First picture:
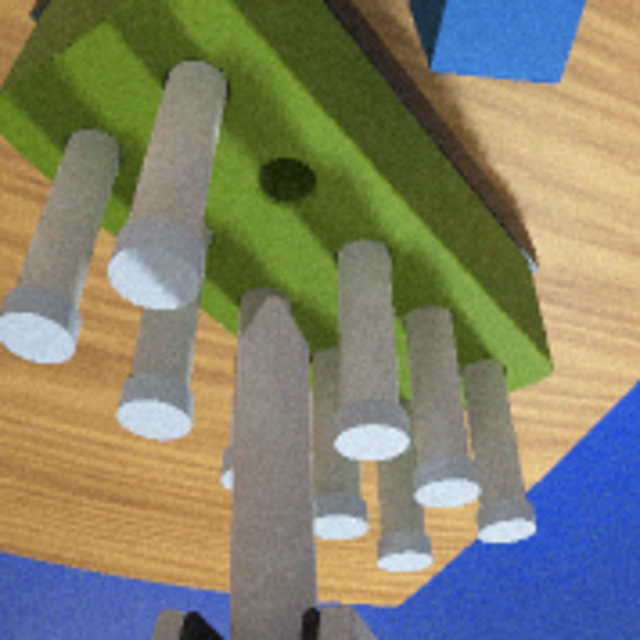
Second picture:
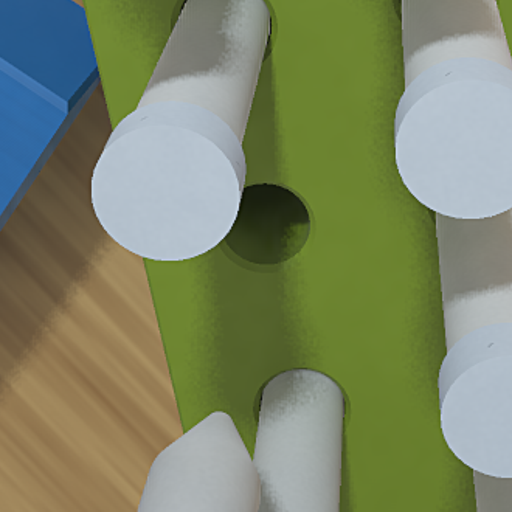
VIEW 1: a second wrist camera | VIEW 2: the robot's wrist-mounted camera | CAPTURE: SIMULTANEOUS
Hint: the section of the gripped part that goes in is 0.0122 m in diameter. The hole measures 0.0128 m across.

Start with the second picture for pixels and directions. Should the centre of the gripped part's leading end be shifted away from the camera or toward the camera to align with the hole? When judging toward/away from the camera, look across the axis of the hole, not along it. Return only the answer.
toward
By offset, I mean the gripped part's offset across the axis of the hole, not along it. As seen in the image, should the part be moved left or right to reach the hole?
Right
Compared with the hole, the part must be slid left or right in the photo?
Right
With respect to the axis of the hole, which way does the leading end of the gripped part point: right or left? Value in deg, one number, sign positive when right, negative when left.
1.6
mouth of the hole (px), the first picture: [286, 183]
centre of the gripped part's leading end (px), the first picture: [274, 301]
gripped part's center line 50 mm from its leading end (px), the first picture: [273, 563]
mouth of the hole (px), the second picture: [264, 227]
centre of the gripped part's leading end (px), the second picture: [219, 423]
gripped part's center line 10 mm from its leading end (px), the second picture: [205, 480]
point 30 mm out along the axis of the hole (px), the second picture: [243, 347]
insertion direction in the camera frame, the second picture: [0.02, -0.28, 0.96]
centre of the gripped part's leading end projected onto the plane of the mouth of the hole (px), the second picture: [251, 258]
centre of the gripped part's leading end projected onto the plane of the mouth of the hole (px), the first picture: [283, 164]
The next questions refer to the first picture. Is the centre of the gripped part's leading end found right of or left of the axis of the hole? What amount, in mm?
left, 0.8 mm
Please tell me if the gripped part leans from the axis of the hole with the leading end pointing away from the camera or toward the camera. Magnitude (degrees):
away, 0.6°
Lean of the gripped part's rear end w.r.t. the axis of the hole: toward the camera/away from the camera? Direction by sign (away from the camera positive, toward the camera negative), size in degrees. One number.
-0.6
